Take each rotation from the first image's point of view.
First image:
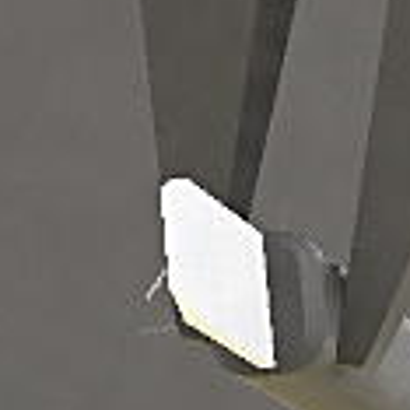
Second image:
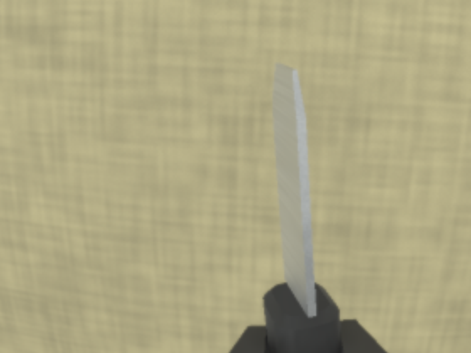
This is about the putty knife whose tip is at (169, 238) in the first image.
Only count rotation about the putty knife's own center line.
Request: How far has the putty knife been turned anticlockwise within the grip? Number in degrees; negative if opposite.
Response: 16
